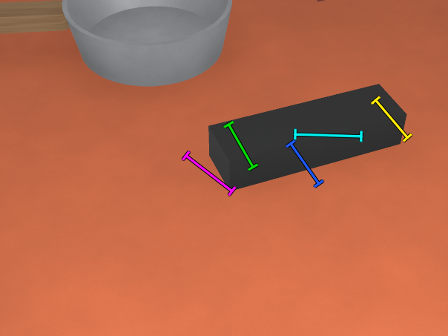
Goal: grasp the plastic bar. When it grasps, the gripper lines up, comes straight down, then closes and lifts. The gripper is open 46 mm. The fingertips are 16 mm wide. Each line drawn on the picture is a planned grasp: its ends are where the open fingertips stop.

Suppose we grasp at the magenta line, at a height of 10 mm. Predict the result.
A finger catches its edge, and pushes it aside.
